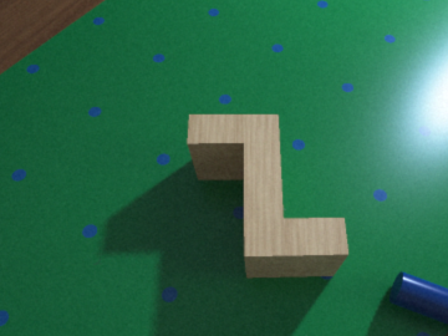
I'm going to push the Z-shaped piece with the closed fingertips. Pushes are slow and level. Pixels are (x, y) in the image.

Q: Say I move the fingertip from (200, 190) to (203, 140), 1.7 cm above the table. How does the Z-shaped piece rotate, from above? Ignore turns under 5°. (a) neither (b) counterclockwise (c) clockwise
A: c
